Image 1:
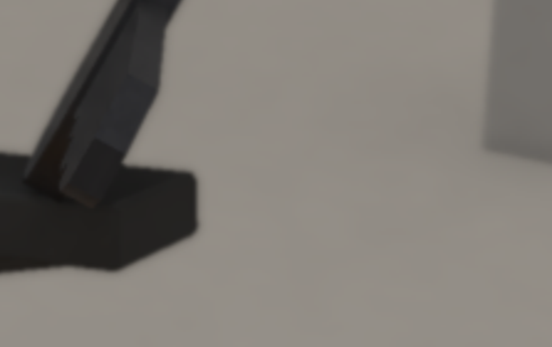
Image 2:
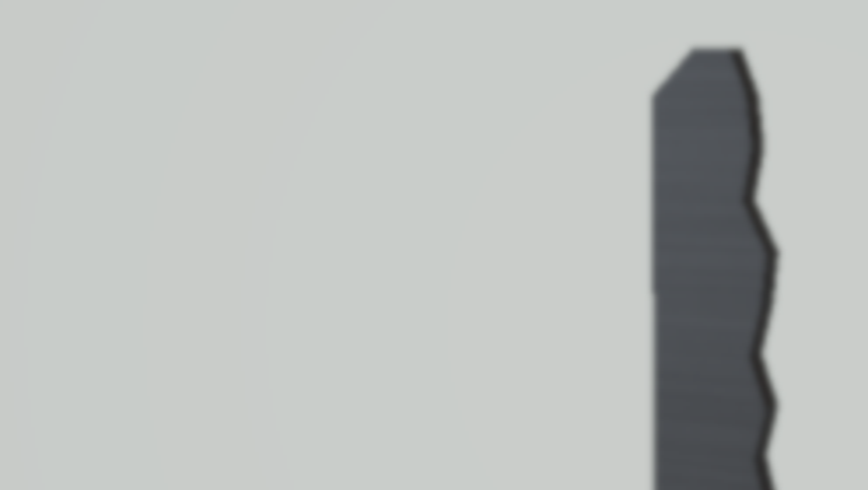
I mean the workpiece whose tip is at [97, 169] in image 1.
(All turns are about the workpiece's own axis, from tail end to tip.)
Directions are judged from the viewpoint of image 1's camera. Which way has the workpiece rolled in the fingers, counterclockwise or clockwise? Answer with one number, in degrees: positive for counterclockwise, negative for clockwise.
-30
